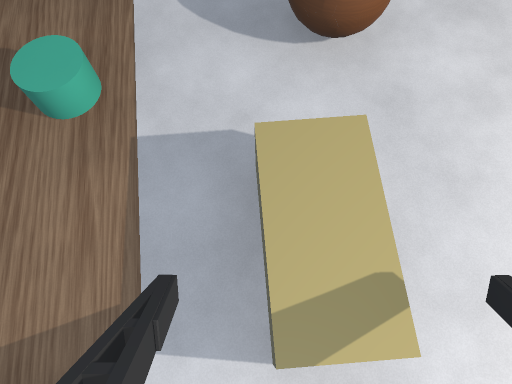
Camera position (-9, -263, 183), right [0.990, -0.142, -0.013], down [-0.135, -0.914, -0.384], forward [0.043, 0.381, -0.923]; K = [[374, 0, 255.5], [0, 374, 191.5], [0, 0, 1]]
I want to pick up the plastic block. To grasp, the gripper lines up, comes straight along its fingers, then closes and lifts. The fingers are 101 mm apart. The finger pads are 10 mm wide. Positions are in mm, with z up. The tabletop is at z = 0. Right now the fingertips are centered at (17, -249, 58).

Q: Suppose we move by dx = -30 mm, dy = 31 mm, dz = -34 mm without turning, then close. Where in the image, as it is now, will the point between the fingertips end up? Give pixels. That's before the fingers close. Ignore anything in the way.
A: (235, 237)

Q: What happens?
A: A finger hits the plastic block on the way in.
